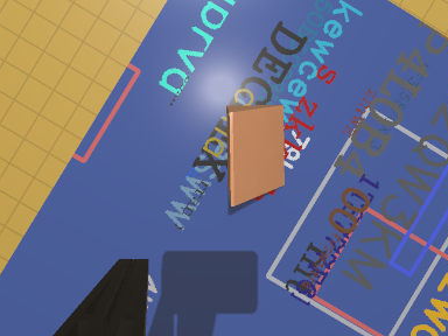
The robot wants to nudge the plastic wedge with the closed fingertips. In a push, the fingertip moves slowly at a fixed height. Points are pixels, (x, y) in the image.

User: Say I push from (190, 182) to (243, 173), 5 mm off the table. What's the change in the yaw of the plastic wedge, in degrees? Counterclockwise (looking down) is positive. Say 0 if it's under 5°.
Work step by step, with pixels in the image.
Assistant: In the image, it goes mostly right.
The center of mass is at (249, 149).
The push's line passes below the center of mass.
Pushing right, below the center of mass, turns it counterclockwise.
Answer: 29
